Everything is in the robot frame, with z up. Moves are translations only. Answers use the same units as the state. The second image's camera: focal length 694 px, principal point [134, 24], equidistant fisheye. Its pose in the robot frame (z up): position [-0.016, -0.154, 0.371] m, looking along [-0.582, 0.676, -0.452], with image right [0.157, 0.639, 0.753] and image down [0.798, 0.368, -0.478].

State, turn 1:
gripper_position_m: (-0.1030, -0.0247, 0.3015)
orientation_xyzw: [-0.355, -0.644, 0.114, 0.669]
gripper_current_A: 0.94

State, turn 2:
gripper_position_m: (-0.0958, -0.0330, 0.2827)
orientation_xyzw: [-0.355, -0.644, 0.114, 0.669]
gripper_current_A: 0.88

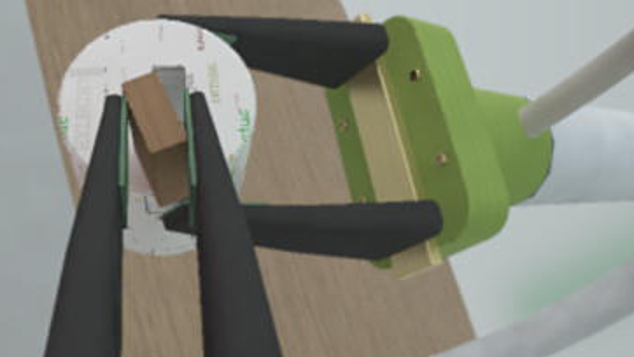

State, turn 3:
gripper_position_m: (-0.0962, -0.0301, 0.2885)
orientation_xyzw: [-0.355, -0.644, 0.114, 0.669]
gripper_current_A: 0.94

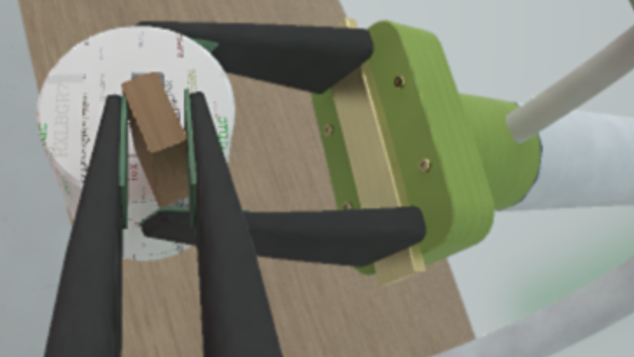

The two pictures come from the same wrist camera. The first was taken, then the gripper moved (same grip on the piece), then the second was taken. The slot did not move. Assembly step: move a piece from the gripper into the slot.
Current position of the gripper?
(-0.0962, -0.0301, 0.2885)
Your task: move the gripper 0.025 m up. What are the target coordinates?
(-0.0962, -0.0301, 0.3135)
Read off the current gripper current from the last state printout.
0.94 A
